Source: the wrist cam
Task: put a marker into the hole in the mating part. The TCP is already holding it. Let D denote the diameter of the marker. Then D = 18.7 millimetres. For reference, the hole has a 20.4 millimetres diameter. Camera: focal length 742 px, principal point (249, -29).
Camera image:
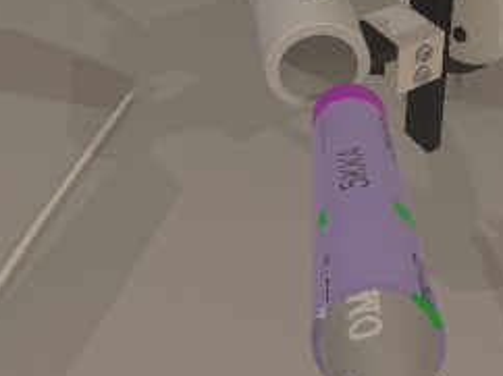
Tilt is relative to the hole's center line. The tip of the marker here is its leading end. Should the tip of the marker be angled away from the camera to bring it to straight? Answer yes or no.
no

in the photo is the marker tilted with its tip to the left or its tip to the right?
right

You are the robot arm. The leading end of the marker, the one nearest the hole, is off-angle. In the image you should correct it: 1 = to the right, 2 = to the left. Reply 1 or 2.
2

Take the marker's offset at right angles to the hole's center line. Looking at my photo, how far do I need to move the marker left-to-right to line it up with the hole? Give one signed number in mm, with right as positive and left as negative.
-4.2 mm

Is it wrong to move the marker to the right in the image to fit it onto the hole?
Yes

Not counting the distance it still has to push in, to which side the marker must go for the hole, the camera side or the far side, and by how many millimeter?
To the camera side, 13.1 mm.

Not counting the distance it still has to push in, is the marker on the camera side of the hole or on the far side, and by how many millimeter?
On the far side, 13.1 mm.

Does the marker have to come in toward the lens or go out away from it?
in
